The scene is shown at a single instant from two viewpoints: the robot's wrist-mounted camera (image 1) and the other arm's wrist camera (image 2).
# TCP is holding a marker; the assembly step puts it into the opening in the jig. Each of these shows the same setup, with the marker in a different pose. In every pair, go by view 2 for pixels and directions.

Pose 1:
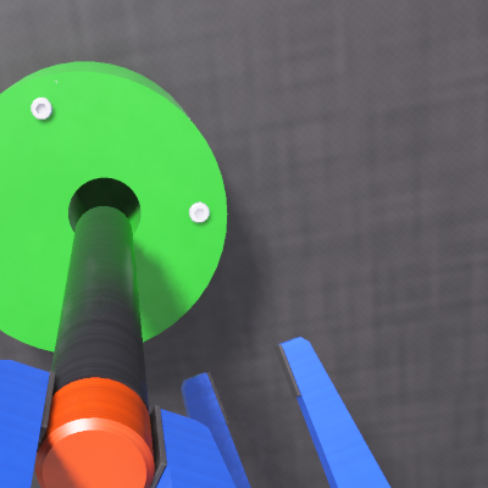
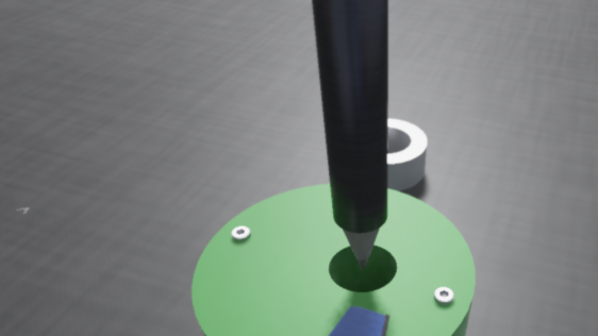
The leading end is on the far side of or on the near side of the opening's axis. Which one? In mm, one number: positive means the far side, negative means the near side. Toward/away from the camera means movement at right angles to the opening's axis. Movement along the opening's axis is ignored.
0.0
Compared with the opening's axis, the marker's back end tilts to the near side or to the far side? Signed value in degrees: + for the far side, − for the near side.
0.0
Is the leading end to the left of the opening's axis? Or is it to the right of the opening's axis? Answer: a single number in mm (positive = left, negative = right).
0.0
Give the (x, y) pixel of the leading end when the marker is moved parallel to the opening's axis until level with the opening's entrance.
(363, 266)

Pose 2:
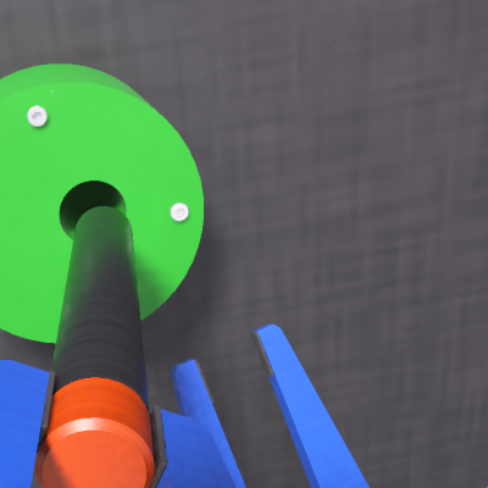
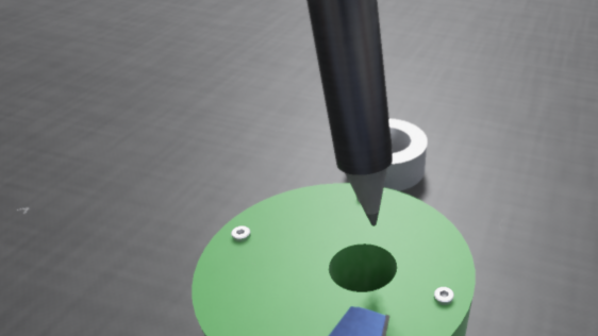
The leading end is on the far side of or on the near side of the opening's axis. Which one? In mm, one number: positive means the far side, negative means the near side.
3.0
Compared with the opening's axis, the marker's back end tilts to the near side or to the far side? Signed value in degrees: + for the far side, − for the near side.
7.0
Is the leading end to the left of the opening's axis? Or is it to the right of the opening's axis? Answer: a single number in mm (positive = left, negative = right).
-3.6
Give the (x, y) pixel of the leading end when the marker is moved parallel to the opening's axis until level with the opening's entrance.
(374, 259)

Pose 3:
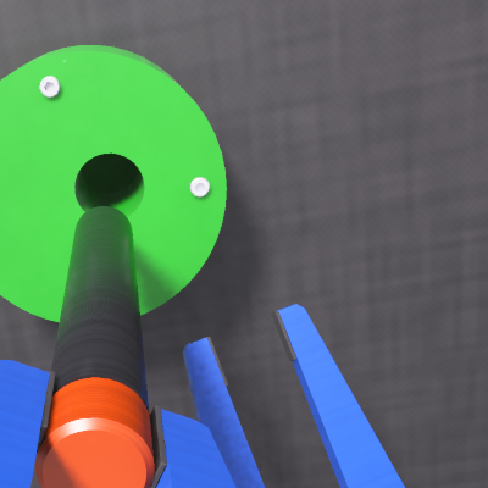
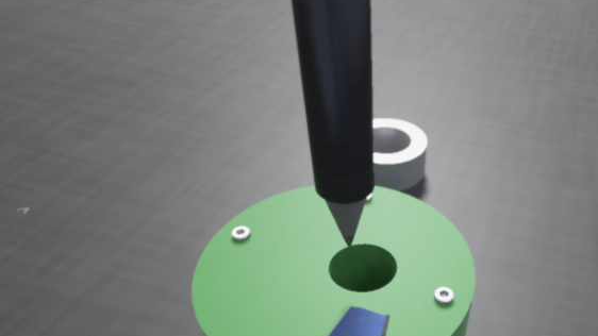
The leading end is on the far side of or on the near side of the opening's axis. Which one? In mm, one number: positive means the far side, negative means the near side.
-2.9
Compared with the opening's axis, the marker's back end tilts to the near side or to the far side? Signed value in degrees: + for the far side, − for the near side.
0.0
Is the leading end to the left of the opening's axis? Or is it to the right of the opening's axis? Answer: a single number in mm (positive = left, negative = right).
3.5
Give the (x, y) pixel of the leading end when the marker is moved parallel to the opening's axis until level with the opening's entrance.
(351, 274)

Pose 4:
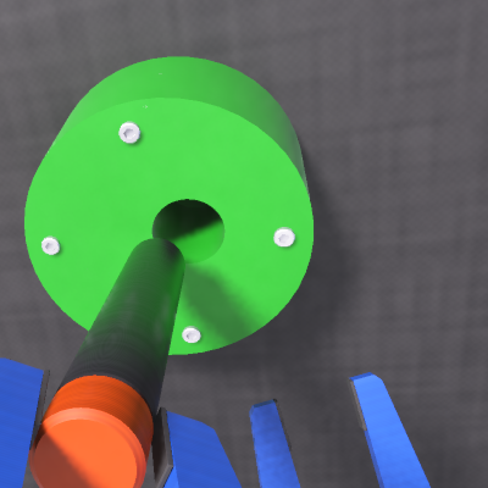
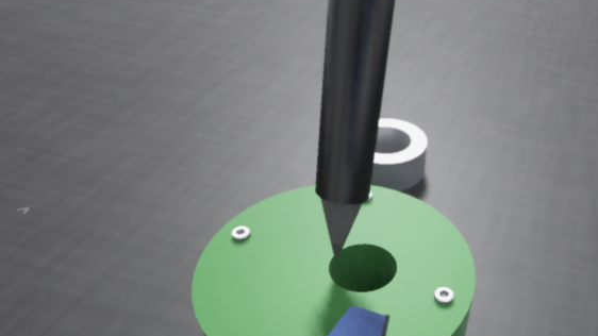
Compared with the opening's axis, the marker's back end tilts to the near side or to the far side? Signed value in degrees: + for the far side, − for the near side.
13.4
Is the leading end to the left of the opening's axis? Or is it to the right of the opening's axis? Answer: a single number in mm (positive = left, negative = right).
7.5
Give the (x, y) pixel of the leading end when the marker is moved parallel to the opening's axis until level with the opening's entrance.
(337, 266)

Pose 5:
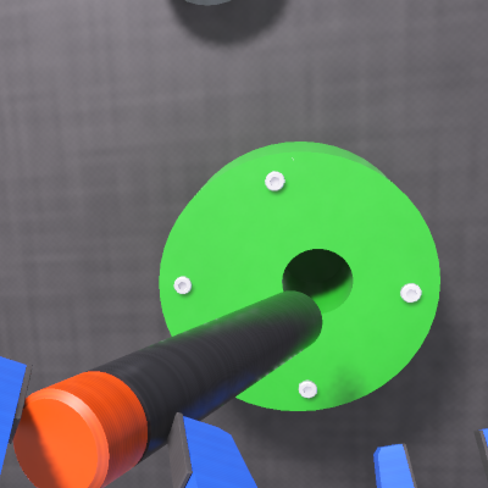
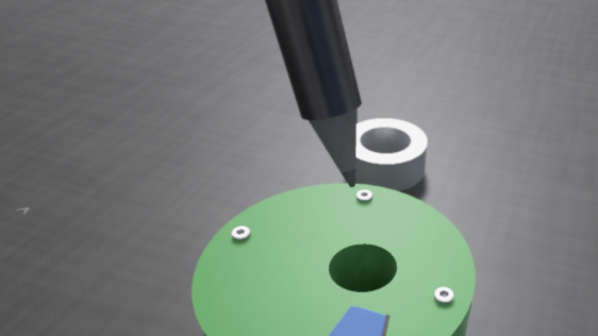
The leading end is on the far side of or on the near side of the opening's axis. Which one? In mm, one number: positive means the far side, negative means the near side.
0.9
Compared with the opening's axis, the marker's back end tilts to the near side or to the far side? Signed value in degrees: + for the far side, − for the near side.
14.3
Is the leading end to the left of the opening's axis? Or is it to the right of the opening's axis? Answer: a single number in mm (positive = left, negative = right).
1.7
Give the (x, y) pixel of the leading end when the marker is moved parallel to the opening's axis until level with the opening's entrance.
(357, 265)
